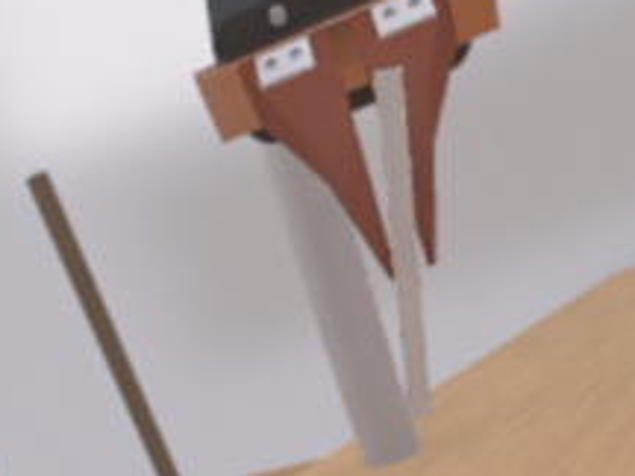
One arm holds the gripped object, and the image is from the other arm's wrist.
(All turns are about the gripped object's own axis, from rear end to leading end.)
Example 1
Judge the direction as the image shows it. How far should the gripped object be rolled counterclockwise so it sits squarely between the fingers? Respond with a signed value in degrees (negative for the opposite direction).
12

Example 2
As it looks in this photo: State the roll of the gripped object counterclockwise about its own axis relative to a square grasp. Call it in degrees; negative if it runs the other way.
-12
